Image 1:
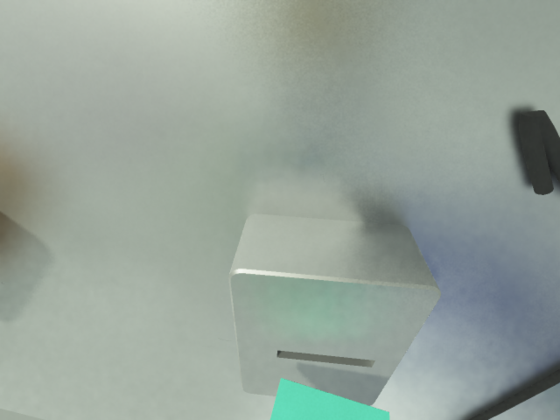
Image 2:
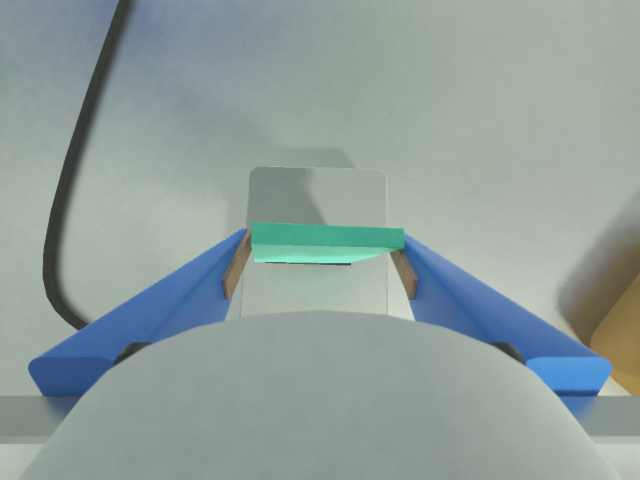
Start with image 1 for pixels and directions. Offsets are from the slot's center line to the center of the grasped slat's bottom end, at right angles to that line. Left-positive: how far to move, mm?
2 mm
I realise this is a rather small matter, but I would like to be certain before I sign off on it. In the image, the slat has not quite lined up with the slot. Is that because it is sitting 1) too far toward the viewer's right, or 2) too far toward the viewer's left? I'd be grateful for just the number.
1
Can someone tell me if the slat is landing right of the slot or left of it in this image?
It's landing right of it.
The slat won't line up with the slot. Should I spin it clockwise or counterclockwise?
Spin it 1.8° clockwise.
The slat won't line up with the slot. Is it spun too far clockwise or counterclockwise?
It's spun 1.8° too far counterclockwise.
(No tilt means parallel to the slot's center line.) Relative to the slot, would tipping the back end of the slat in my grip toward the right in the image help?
Yes
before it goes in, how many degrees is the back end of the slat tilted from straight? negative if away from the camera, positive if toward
+1.8°
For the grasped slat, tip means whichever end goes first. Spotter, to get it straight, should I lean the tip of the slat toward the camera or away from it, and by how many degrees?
Toward the camera, 1.8°
